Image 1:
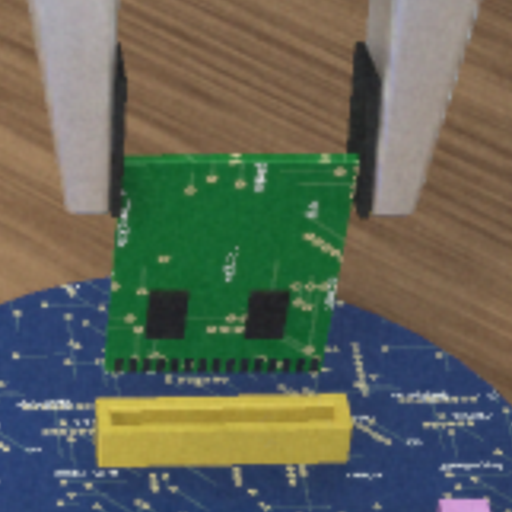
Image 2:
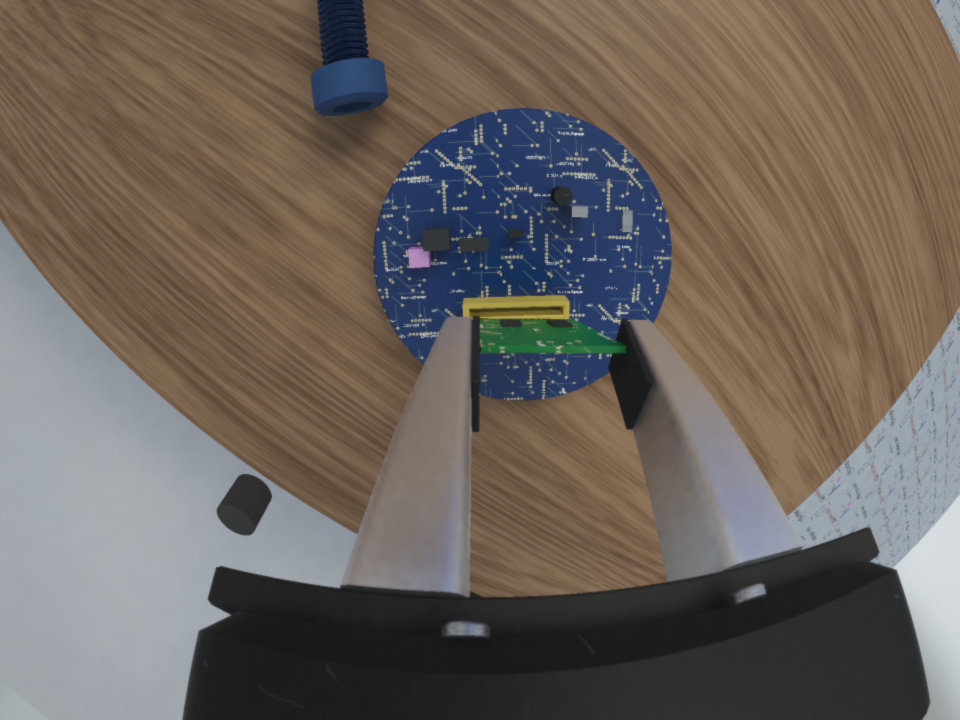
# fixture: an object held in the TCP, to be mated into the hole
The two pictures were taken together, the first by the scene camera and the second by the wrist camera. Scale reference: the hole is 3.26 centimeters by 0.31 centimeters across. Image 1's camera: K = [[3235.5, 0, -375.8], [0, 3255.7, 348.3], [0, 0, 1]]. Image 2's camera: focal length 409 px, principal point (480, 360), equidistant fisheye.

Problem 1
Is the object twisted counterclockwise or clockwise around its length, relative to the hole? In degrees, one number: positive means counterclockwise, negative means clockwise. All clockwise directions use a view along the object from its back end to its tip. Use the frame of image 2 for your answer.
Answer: -2
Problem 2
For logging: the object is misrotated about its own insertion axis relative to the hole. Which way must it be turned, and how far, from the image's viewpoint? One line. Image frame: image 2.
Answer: counterclockwise 2 degrees
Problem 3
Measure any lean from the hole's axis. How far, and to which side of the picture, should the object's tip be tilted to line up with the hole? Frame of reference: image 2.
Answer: 5° to the right
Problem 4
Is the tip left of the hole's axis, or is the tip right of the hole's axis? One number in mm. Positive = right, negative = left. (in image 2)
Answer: 2.2
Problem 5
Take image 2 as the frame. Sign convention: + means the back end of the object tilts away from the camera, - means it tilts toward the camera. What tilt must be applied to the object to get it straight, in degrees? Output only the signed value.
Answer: +12
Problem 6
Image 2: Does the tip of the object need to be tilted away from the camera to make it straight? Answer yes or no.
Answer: no
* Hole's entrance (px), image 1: (223, 413)
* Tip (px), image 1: (212, 369)
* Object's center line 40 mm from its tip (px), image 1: (234, 201)
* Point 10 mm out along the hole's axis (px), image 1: (228, 363)
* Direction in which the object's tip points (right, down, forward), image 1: [0.07, 0.57, 0.82]
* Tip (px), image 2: (526, 320)
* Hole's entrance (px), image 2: (516, 312)
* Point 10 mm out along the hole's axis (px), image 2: (519, 321)
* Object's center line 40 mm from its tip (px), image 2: (548, 341)
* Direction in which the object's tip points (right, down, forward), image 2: [-0.01, -0.21, 0.98]
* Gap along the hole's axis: 9.0 mm
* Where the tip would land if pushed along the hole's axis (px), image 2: (523, 312)
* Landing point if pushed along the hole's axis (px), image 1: (207, 413)
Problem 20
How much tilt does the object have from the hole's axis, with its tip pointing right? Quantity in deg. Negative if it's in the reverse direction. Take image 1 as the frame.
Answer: -1
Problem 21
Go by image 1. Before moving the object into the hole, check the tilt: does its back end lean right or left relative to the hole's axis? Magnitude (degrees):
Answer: Right, 1 deg
